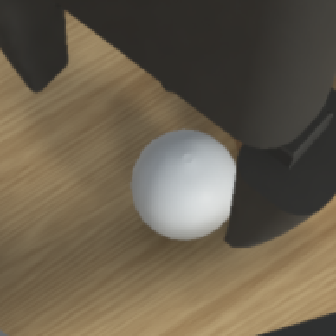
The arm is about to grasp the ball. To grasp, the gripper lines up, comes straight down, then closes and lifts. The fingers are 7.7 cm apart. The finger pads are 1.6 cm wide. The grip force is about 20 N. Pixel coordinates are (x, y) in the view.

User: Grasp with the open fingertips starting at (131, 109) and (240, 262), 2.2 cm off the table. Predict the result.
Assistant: It's held firmly, and lifts cleanly.
